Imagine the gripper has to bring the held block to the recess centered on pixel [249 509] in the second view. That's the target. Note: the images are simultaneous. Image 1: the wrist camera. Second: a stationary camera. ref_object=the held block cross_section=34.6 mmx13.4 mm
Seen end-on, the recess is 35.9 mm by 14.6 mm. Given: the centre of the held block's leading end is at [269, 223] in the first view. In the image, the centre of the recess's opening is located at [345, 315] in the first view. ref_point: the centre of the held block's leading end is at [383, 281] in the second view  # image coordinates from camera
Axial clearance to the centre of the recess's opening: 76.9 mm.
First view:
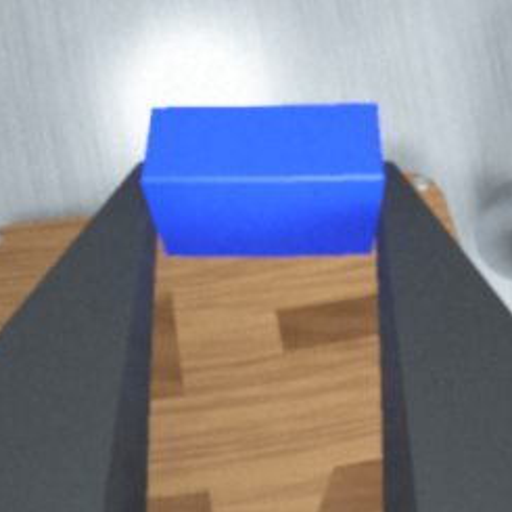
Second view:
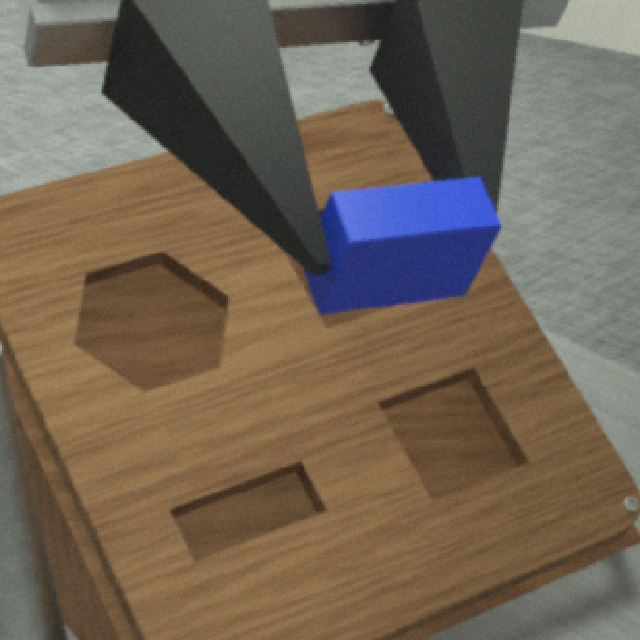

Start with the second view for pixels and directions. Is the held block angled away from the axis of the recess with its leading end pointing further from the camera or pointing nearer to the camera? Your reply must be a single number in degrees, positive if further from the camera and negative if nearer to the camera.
-2.4
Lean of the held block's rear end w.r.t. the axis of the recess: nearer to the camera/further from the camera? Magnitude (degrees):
Further, 2.4 degrees
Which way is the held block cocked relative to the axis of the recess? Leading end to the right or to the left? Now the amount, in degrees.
0.0 degrees
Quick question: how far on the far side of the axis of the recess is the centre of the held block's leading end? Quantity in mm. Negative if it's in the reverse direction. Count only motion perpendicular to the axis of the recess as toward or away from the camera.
22.8
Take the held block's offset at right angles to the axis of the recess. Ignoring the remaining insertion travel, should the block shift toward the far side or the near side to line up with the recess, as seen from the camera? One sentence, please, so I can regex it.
It should shift toward the near side.
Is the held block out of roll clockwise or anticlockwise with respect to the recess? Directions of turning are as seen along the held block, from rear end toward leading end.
Clockwise
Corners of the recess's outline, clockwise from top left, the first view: [273, 302], [404, 279], [418, 327], [283, 352]
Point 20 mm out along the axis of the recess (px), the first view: [351, 284]
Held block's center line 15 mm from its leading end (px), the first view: [265, 179]
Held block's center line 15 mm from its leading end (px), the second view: [402, 241]
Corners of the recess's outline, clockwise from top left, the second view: [169, 509], [301, 460], [327, 510], [194, 562]
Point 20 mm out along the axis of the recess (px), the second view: [265, 472]
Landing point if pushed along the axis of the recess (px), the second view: [307, 445]
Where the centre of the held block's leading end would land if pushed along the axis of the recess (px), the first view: [272, 365]
